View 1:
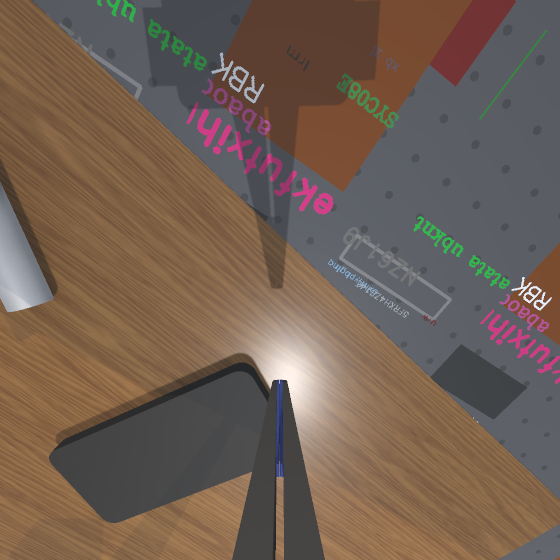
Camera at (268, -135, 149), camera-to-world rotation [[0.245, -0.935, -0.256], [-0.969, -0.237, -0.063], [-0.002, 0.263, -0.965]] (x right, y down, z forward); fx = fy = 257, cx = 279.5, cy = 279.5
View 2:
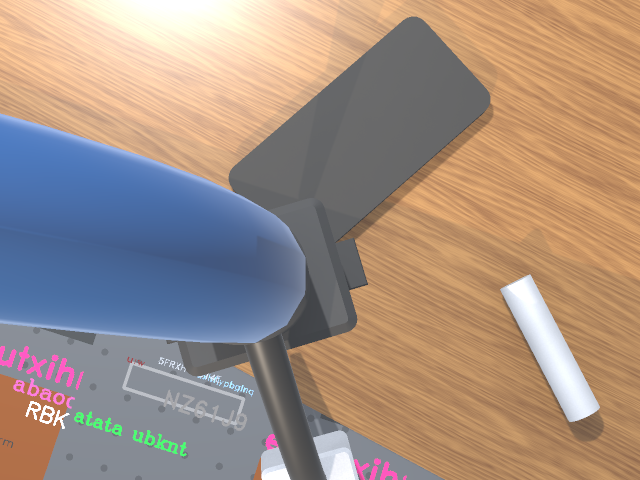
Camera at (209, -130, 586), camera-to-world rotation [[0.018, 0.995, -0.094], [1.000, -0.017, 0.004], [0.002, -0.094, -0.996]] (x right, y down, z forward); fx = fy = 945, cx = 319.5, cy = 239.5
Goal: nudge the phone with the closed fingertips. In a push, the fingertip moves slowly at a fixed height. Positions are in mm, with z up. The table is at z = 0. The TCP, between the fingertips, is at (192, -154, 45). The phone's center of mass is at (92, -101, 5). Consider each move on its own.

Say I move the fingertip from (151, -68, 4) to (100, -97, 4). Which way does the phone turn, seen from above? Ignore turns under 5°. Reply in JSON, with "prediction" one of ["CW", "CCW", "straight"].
{"prediction": "straight"}

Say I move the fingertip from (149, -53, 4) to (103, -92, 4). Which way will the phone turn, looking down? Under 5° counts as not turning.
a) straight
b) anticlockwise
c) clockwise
a

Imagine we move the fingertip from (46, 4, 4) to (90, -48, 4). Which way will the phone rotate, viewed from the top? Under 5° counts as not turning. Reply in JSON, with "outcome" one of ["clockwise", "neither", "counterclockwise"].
{"outcome": "clockwise"}
